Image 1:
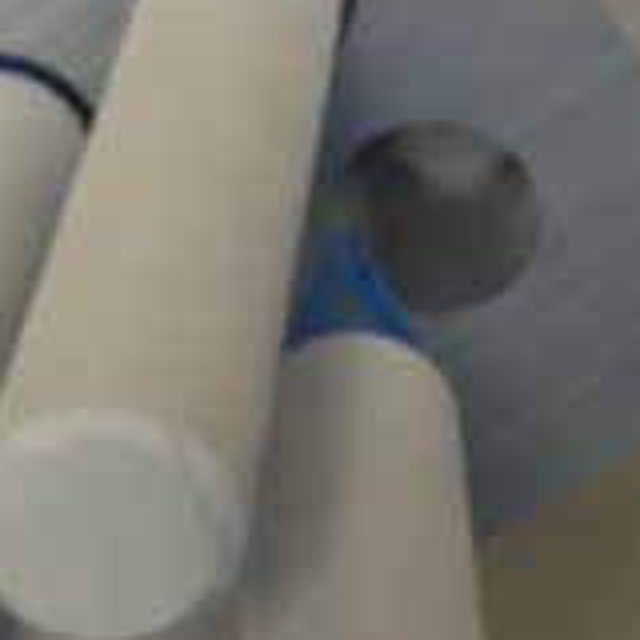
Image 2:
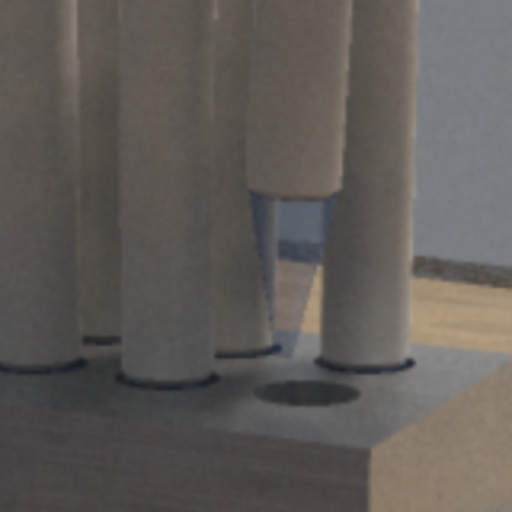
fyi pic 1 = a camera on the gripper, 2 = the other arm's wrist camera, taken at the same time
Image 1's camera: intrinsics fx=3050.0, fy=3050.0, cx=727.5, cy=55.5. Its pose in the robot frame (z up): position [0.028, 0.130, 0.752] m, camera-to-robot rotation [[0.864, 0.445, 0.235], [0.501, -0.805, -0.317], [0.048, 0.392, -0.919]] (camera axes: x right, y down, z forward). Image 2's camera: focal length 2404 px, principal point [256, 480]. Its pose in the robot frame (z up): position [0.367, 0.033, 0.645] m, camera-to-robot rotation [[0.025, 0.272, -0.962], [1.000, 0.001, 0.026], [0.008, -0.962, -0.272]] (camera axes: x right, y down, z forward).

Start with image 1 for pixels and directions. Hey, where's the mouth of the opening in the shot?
[433, 218]

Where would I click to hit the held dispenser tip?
[342, 246]

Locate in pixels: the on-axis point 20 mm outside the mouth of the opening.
[420, 366]

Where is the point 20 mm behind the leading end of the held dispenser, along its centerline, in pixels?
[349, 400]

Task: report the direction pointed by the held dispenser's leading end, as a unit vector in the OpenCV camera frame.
[-0.14, -0.40, 0.91]

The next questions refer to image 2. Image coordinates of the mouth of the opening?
[306, 393]

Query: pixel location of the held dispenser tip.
[283, 355]

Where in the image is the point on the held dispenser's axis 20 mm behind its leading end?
[291, 207]

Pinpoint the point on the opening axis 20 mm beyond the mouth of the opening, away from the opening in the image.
[308, 241]

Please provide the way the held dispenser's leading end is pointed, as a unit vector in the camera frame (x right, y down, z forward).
[-0.05, 0.94, 0.35]

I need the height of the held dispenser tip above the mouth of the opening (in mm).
3.9

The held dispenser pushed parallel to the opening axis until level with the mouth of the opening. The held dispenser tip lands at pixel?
[283, 384]

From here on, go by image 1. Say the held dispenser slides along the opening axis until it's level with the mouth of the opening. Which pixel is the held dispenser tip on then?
[346, 220]

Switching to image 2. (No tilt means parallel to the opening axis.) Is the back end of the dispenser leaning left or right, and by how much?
Right, 2.3°

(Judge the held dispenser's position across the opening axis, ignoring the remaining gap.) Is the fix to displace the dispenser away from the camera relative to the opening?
No

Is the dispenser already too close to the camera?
No

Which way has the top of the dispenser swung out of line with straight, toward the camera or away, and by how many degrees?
Toward the camera, 4.5°

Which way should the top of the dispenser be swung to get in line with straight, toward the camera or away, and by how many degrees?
Away from the camera, 4.5°

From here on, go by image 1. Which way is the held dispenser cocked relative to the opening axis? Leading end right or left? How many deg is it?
5.0° left

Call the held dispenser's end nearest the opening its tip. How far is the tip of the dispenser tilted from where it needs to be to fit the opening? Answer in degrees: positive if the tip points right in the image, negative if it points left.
-5.0°
